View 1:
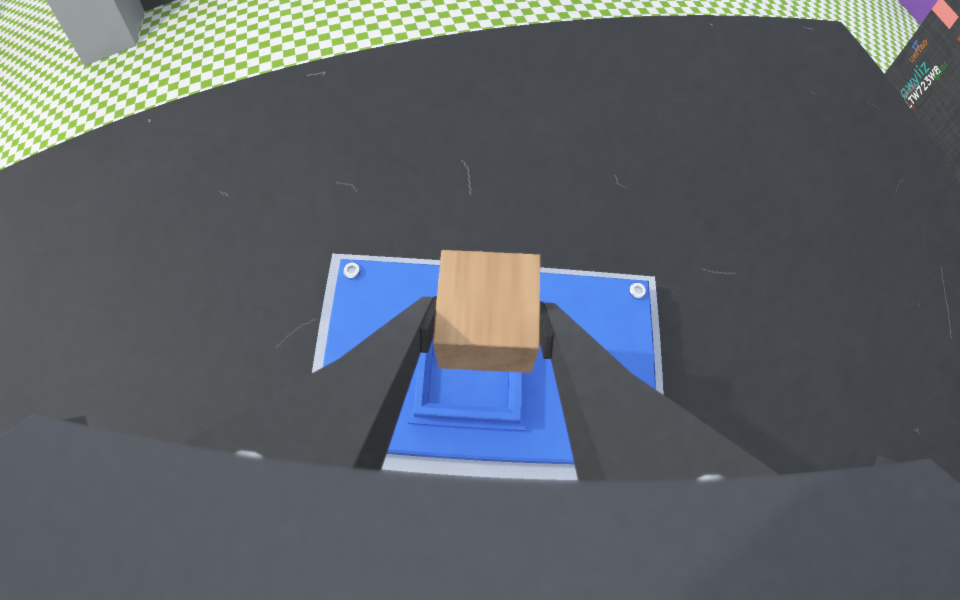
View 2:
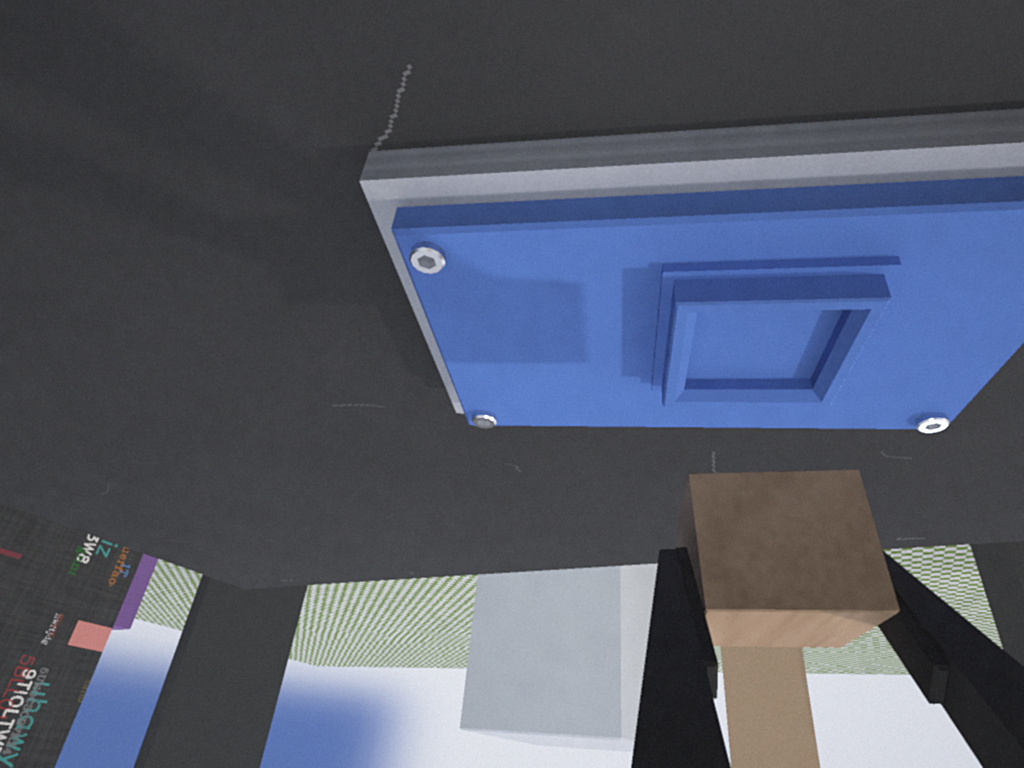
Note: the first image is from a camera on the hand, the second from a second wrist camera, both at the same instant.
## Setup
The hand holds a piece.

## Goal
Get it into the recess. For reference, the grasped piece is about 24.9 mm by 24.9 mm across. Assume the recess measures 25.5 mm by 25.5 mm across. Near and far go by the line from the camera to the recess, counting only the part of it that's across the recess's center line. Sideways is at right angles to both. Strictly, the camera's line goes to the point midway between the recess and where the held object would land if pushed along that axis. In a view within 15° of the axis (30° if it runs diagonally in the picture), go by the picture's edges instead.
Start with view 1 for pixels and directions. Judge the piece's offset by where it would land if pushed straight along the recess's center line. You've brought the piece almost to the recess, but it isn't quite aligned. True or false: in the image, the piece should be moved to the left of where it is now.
True
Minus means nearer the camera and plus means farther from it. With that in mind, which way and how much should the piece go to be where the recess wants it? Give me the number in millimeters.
-3.3 mm
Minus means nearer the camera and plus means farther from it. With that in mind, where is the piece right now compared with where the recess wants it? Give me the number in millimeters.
+3.3 mm
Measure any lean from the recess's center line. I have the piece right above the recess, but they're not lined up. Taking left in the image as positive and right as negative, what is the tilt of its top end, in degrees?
3°
